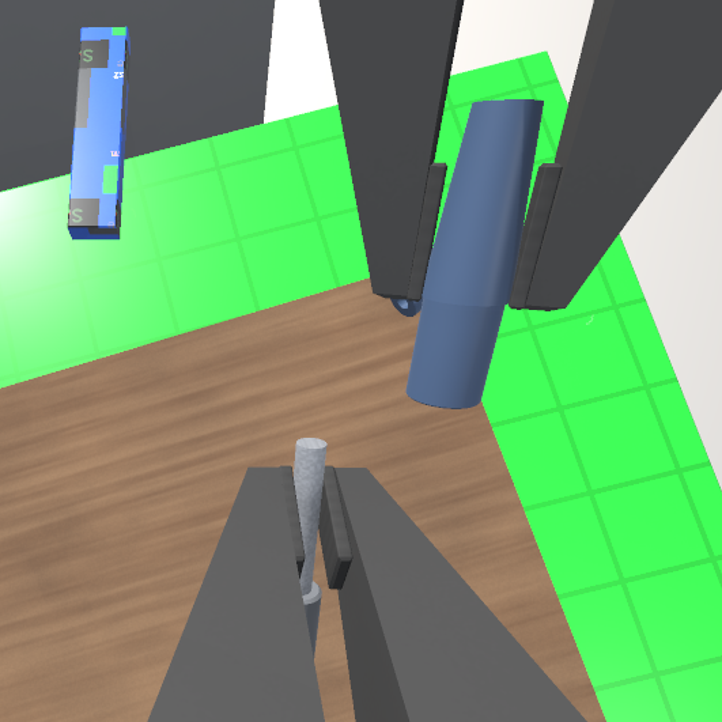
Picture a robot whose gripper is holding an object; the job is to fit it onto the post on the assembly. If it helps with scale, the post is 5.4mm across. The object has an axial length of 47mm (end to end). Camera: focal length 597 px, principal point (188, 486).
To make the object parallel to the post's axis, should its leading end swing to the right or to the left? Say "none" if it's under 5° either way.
none
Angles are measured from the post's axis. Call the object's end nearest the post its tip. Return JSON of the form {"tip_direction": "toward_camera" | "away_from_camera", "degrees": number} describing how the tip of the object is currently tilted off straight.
{"tip_direction": "away_from_camera", "degrees": 3}
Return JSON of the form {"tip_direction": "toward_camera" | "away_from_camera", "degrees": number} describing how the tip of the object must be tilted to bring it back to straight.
{"tip_direction": "toward_camera", "degrees": 3}
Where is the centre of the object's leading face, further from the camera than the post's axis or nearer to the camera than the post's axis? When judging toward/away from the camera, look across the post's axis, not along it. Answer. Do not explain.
further
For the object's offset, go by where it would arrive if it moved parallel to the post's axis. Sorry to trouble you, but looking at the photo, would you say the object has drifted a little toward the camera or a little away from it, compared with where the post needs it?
away
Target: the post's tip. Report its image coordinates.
(311, 443)
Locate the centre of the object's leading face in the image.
(442, 396)
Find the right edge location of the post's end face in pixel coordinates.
(326, 444)
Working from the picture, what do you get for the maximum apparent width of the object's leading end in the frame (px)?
76
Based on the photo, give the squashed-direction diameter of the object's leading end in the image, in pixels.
23
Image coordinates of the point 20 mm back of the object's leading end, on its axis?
(466, 286)
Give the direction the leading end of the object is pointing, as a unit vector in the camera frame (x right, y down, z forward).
[-0.01, 0.88, 0.48]
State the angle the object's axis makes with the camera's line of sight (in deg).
72
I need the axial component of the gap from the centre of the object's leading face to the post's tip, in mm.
5
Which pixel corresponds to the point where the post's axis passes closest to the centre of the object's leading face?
(314, 414)
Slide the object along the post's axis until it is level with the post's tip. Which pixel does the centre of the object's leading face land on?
(437, 423)
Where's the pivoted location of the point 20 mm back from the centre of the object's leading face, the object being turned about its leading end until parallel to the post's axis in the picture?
(463, 285)
